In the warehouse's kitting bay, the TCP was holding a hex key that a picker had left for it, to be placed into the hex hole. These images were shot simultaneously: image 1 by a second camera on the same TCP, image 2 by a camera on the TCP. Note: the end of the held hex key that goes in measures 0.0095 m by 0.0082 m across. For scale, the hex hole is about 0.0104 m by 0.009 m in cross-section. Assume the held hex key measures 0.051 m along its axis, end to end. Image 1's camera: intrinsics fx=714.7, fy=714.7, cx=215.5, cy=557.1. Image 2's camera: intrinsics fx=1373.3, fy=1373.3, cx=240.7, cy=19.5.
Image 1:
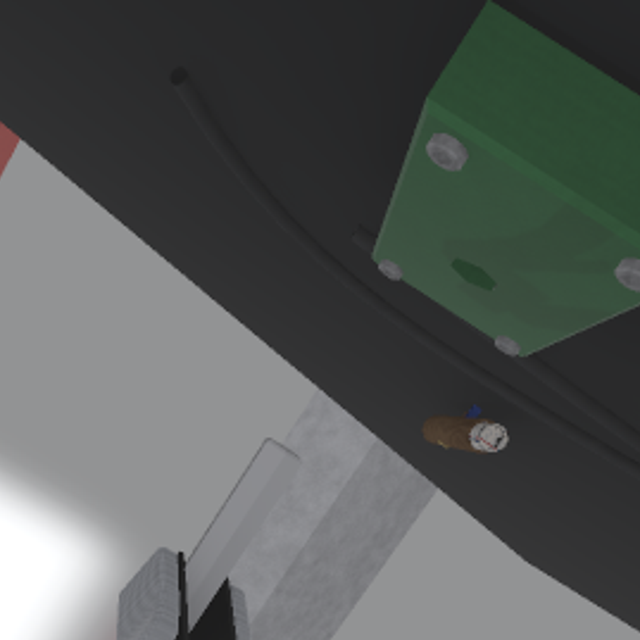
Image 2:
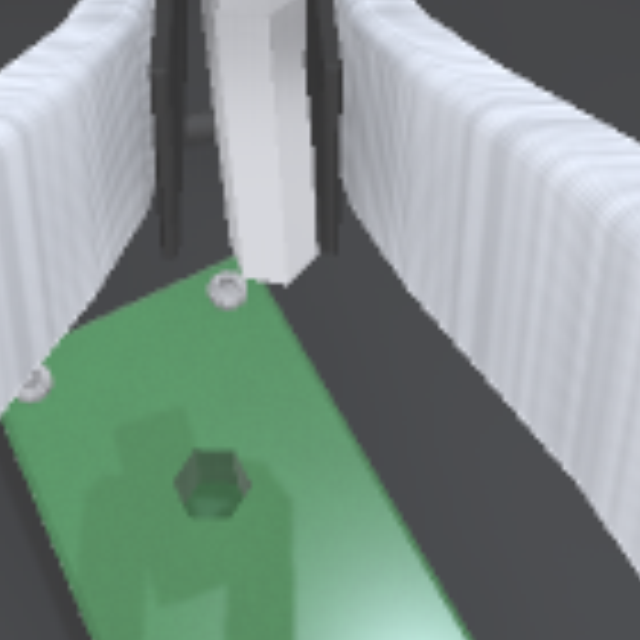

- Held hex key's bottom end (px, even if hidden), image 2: (273, 252)
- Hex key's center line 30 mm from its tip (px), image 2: (258, 69)
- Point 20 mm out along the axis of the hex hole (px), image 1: (408, 370)

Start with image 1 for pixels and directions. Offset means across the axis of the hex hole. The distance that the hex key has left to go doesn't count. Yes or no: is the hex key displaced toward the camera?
No

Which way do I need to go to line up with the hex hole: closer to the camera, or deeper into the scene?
Closer to the camera.
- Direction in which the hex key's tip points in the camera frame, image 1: [0.53, -0.81, -0.25]
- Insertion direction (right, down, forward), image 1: [0.54, -0.82, -0.18]
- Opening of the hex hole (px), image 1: (473, 275)
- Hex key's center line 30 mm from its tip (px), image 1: (205, 570)
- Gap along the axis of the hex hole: 44.6 mm
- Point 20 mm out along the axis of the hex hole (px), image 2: (203, 418)
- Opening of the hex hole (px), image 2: (212, 483)
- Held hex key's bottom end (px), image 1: (285, 448)

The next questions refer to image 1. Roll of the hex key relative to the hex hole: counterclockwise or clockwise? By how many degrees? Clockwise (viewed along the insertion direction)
Clockwise, 9°
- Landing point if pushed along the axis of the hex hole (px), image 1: (418, 245)

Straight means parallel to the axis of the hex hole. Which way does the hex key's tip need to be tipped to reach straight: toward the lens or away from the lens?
Away from the lens, by 4°.

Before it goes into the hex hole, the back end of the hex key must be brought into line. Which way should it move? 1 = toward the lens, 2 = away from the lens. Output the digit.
1
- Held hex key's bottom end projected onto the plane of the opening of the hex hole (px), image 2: (278, 423)
